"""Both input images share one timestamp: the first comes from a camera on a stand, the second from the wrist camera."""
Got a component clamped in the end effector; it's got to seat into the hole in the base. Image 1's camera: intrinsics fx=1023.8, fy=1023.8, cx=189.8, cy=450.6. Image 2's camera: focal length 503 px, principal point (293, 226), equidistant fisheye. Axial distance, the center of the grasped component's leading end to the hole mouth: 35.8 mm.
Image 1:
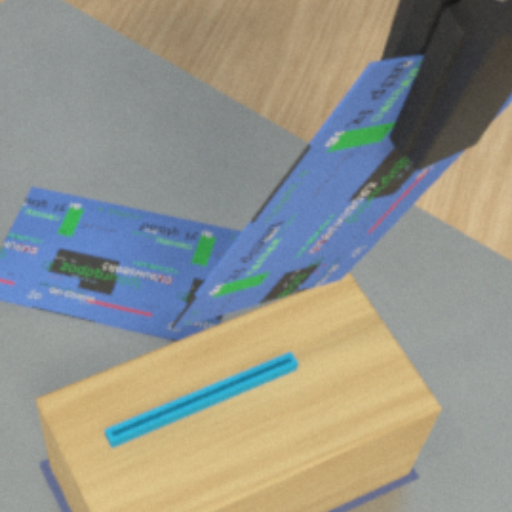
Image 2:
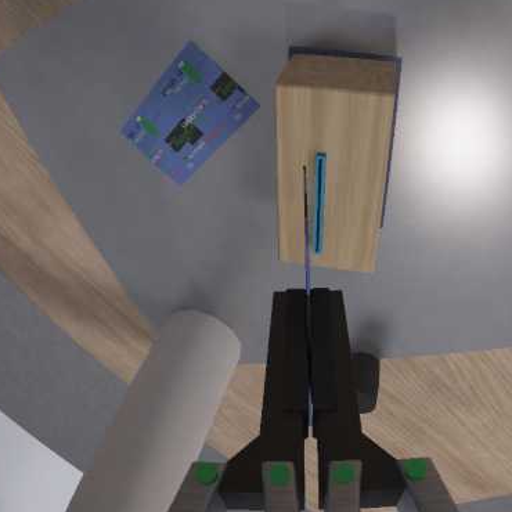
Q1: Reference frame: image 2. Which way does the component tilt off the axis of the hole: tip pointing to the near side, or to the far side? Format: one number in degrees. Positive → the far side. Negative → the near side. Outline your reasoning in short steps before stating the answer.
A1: If it were straight, the component would be seen about 39° from end-on
It's seen about 19° from end-on
Its rear end leans 39 - 19 = 20° to the near side, so its tip points to the far side
Final answer: 20

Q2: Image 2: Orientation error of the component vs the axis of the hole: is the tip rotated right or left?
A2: Left

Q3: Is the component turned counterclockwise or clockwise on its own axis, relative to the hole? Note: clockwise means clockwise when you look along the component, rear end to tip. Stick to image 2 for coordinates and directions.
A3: Counterclockwise

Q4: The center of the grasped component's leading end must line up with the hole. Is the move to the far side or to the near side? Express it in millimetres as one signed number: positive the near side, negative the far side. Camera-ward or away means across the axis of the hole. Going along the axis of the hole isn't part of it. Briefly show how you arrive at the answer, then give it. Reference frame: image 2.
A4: Image 2: tip at (305, 231), hole at (318, 208)
Image 1: tip at (260, 302), hole at (203, 395)
Let g be the gap along the axis, d the offset away from image 2's camera, and s the offset to the right in image 2
s ≈ -2.7 mm
In image 2 it looks 10.2 mm out along the axis: 0.59 g + 0.8 d + 0.01 s = 10.2
In image 1 it looks 23.9 mm out along the axis: 0.49 g - 0.29 d - 0.82 s = 23.9
Solving: g = 36.1 mm, d = -13.8 mm
Final answer: -13.8
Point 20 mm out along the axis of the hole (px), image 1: (206, 357)
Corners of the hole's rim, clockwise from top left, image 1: (114, 430), (286, 358), (288, 362), (116, 434)
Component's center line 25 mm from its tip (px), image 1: (310, 244)
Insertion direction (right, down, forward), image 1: [-0.03, 0.44, 0.90]
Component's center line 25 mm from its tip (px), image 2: (306, 254)
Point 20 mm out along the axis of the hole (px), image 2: (311, 234)
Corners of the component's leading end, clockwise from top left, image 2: (303, 169), (305, 169), (307, 288), (305, 288)
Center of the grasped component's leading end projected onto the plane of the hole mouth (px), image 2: (319, 184)
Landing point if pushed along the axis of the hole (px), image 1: (248, 376)

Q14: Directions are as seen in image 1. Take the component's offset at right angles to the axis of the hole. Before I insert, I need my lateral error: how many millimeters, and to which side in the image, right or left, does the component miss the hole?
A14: 11.7 mm, right

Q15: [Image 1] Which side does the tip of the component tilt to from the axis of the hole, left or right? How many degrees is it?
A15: 22° left

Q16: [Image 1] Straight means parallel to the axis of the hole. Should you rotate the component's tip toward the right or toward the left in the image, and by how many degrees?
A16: Toward the right, 22°
